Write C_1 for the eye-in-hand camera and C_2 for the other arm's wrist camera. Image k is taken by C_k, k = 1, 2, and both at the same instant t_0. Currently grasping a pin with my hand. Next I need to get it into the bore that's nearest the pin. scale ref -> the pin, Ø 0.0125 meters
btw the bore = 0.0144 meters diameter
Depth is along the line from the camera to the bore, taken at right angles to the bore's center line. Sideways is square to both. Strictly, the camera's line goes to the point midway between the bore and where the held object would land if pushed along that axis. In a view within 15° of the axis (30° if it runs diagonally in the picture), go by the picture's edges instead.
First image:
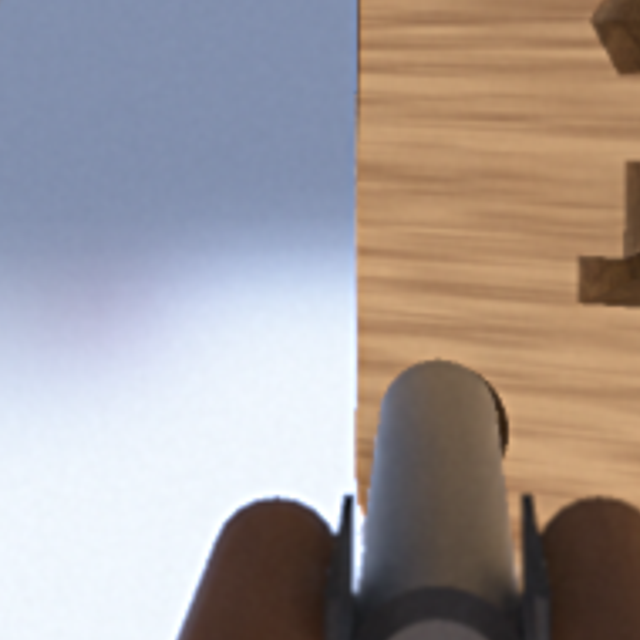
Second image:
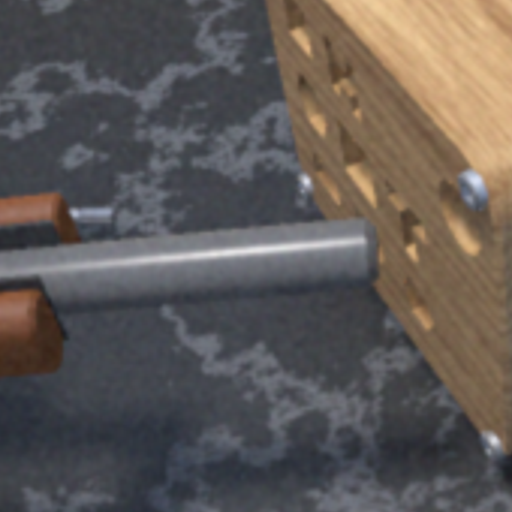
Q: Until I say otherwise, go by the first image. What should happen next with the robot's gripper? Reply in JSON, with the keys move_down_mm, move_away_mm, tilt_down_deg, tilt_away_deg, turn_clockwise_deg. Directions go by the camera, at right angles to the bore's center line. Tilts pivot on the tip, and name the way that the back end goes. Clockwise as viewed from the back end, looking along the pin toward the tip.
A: {"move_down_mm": 1.9, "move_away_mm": 6.5, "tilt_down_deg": -13, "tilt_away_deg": 22, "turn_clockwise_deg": 0}
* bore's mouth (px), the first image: [451, 426]
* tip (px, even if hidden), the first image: [437, 413]
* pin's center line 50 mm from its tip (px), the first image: [437, 568]
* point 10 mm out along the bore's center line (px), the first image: [413, 445]
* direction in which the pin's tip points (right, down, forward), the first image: [0.00, 0.00, 1.00]
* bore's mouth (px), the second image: [458, 217]
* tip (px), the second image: [377, 251]
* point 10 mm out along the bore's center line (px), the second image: [408, 240]
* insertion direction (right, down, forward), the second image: [0.85, -0.41, 0.34]
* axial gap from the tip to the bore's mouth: 14.1 mm
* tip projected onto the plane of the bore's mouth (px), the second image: [447, 220]
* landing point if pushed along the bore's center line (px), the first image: [490, 388]
